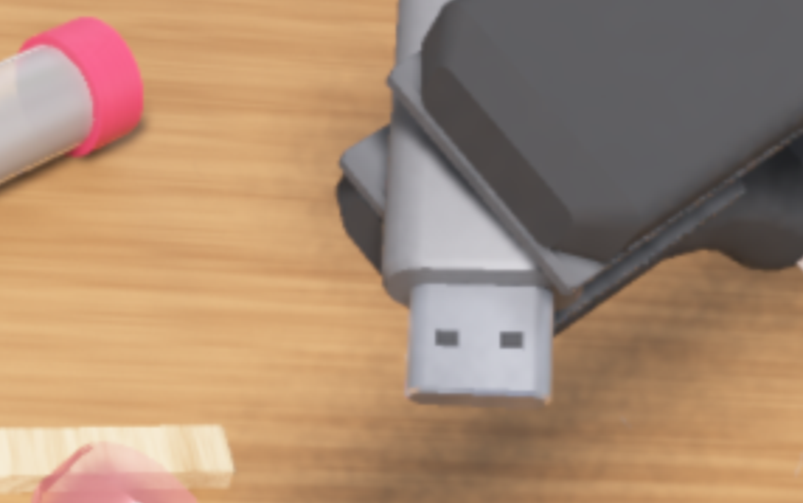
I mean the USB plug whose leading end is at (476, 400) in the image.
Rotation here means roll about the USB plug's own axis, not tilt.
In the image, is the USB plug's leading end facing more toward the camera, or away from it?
toward
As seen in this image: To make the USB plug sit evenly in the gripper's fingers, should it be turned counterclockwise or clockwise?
clockwise
